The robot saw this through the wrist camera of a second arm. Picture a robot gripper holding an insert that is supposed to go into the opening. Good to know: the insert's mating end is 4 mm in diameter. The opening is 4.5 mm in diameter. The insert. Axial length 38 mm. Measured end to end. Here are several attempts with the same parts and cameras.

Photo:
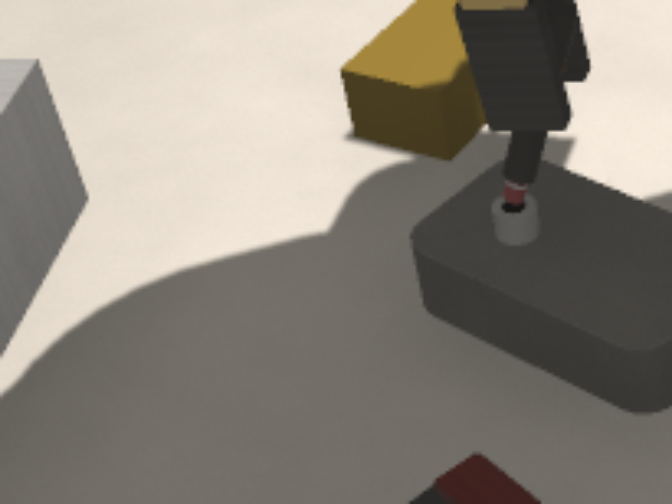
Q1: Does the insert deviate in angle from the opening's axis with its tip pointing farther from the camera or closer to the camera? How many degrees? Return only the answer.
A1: closer, 3.5°
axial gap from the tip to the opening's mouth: 0.8 mm

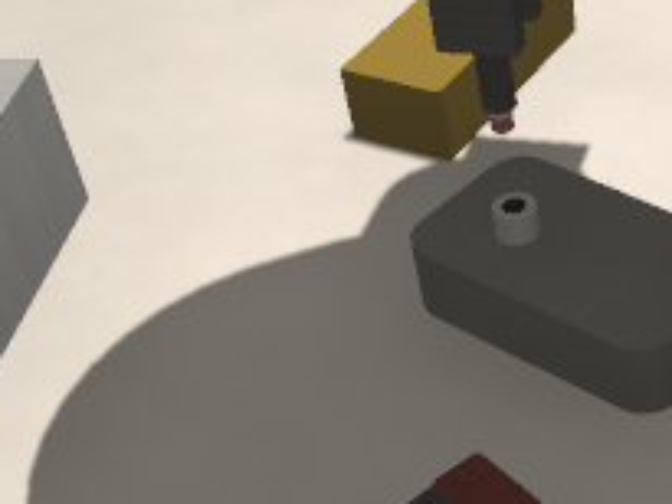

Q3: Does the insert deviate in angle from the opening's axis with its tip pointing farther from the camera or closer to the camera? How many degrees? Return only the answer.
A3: 0.0°
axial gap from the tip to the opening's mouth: 16.9 mm

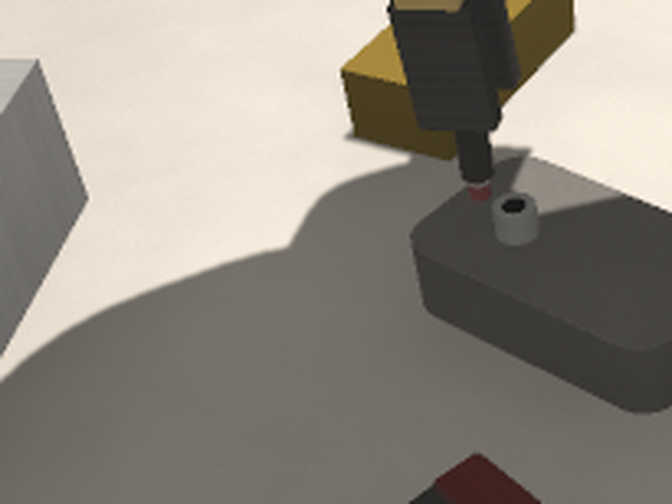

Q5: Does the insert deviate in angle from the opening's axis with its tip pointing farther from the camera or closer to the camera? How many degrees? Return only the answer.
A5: closer, 0.5°
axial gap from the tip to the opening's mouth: 0.2 mm

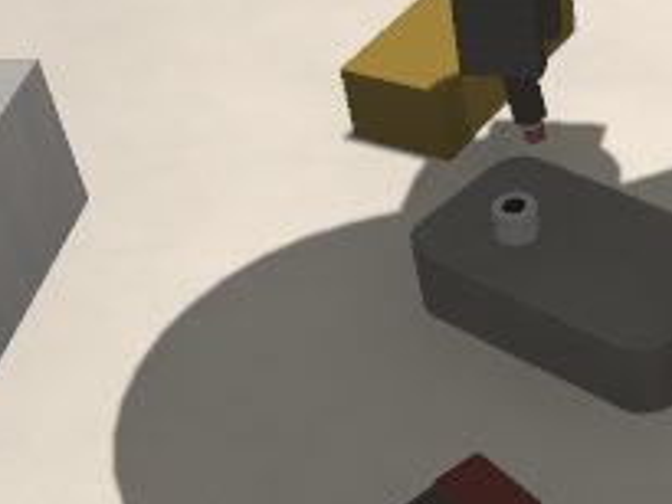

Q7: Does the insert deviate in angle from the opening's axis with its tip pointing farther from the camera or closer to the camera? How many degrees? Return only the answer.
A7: farther, 3.5°
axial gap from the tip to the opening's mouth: 10.9 mm

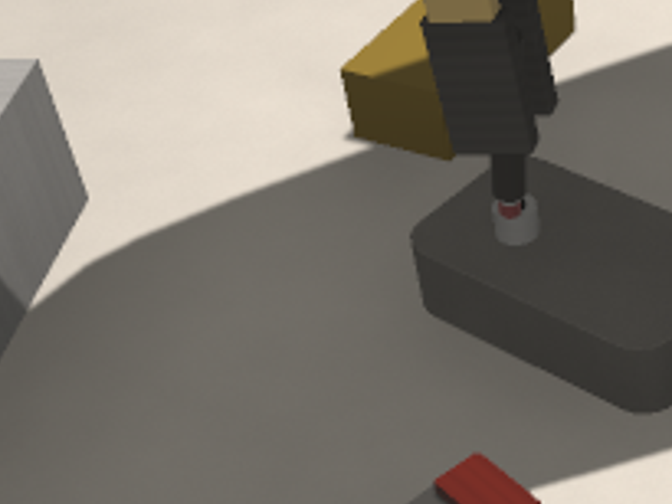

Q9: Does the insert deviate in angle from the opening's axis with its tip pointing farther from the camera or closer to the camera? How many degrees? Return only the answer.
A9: farther, 4.8°
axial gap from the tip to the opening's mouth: 0.4 mm

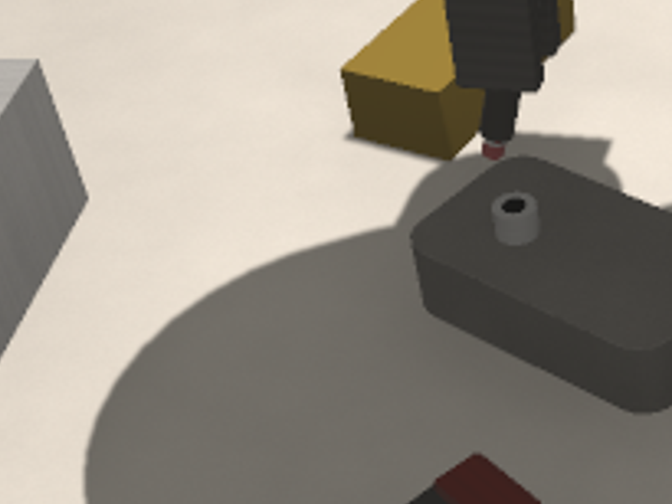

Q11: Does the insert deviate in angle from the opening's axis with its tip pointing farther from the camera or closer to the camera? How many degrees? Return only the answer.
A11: farther, 6.0°
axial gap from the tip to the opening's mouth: 10.7 mm

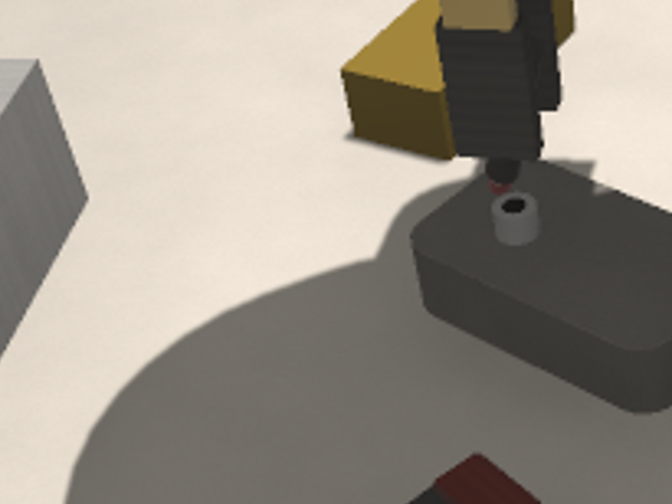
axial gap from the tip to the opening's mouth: 3.2 mm

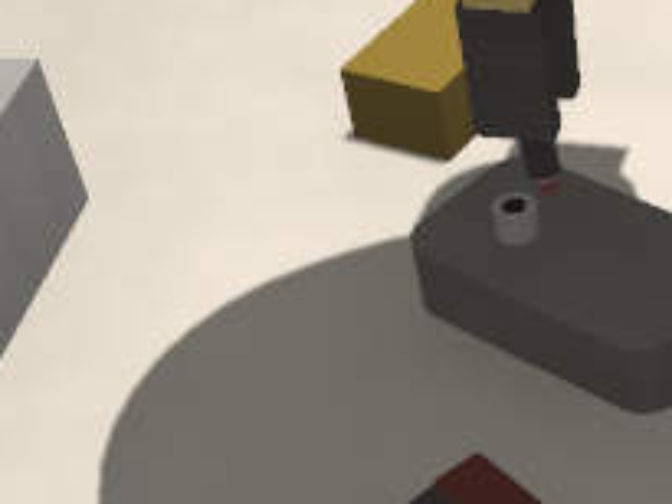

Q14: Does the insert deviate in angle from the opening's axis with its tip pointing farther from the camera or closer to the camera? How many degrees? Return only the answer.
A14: farther, 6.8°
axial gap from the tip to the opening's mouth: 1.9 mm
